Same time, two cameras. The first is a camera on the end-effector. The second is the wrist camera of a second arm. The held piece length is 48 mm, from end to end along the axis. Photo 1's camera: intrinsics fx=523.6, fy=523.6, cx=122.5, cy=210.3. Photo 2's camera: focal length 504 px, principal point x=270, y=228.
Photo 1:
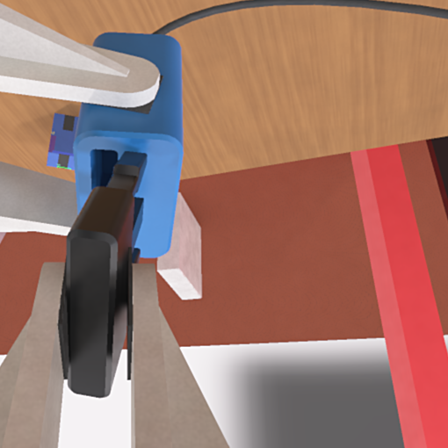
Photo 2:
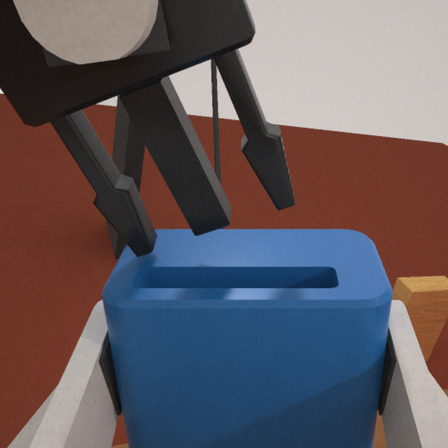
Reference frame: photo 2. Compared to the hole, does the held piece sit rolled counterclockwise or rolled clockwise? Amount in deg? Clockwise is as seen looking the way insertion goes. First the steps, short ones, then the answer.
Across its leading end, its midline runs from x=138, y=248 to x=294, y=196
Matched to the hole, that would run from x=139, y=247 to x=294, y=197
So it's rolled about 1° counterclockwise
=> Counterclockwise, 1°

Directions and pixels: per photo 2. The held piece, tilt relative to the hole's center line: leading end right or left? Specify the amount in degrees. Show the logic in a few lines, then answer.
Leading end at x=214, y=223
30 mm back along its center line: x=137, y=73
If it were straight, that would be at x=205, y=55
The difference has a component of 67.5 px left
At about 6.37 px/mm, that's 67.5 / 6.37 = 10.6 mm
Its tail end leans asin(10.6 / 30) = 21° that way, so its leading end points right
=> Right, 21°

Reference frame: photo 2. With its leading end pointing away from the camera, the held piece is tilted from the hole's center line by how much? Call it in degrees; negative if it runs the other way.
6

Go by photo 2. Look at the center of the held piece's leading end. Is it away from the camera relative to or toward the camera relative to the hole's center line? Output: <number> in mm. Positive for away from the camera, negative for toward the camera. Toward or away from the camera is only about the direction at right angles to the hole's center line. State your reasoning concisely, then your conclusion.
Photo 2: leading end at x=214, y=223, hole at x=236, y=276
Photo 1: leading end at x=132, y=207, hole at x=104, y=198
Let g be the gap along the axis, d the offset away from photo 2's camera, and s the offset to the right in photo 2
s ≈ -3.5 mm
In photo 2 it looks 10.2 mm out along the axis: 0.85 g + 0.53 d + 0.01 s = 10.2
In photo 1 it looks 7.6 mm across the axis (right is positive): 0.98 d + 0.19 s = 7.6
Solving: g = 6.8 mm, d = 8.4 mm
=> 8.4

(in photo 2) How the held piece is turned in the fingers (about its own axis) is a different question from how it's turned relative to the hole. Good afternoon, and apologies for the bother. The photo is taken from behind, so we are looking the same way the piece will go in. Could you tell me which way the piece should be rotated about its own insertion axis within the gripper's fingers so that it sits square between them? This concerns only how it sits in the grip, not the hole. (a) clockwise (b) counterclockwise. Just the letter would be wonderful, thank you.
b

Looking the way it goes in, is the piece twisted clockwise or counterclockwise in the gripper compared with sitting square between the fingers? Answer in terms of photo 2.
It's twisted clockwise in the gripper.

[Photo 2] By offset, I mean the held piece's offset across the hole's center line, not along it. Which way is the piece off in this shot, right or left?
It's off to the left.

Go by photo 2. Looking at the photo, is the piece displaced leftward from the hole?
Yes

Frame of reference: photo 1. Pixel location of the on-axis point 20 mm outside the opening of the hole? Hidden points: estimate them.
x=97, y=254

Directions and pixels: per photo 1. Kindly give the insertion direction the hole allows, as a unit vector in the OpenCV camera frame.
[0.06, -0.74, 0.67]

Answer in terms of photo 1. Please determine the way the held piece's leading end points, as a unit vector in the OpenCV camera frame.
[0.18, -0.46, 0.87]

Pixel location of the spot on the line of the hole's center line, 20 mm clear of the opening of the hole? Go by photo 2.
x=232, y=171

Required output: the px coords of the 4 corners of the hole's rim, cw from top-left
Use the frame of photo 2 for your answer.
x=139, y=266, x=335, y=266, x=339, y=288, x=129, y=288

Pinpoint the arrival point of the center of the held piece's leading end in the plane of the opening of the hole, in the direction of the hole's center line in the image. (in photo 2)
x=216, y=255

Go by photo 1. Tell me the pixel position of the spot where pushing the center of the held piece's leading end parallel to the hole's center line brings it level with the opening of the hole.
x=133, y=189

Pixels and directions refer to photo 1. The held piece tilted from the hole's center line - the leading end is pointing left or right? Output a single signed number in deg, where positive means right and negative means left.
8

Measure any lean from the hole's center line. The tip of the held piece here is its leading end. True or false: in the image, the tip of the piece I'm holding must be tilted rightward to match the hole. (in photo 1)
False
